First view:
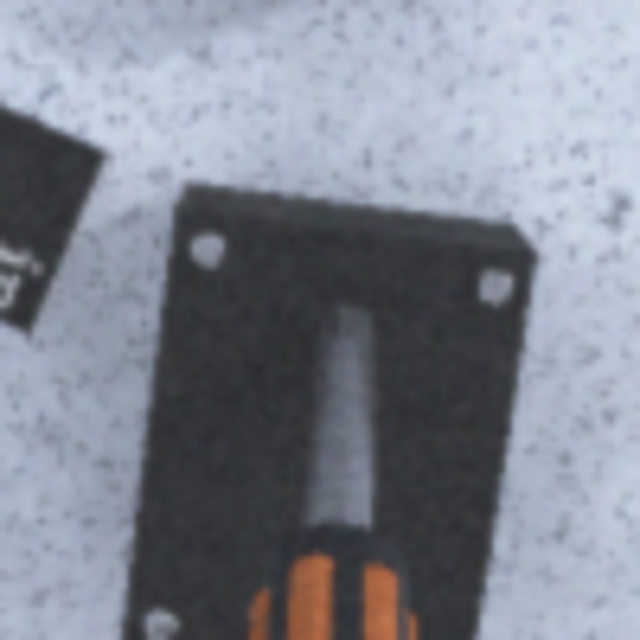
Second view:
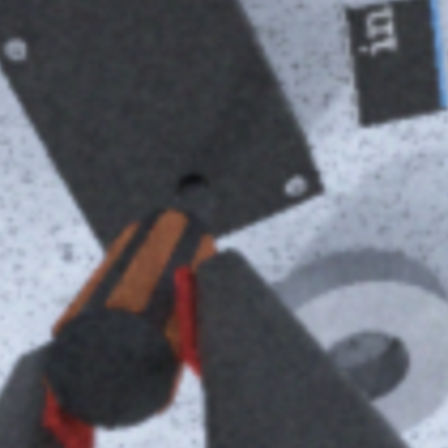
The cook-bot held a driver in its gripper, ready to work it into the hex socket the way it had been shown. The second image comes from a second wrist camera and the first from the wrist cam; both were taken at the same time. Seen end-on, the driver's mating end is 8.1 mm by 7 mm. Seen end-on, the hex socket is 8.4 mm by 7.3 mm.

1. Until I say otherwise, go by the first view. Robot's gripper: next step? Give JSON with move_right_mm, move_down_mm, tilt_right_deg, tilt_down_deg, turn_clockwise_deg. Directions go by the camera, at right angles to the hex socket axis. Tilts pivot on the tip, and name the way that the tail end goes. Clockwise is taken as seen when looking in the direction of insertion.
{"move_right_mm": -0.1, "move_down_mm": 1.7, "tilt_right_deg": 2, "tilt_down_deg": -20, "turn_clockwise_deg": -11}
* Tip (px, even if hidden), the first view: (346, 325)
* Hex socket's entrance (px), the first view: (345, 334)
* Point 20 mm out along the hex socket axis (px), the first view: (348, 364)
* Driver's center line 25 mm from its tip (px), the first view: (342, 424)
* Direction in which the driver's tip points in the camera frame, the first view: [0.03, -0.30, 0.95]
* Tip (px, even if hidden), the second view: (197, 197)
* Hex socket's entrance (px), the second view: (193, 188)
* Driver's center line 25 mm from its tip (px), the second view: (187, 219)
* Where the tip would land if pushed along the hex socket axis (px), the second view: (196, 193)
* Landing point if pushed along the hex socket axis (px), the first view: (346, 322)
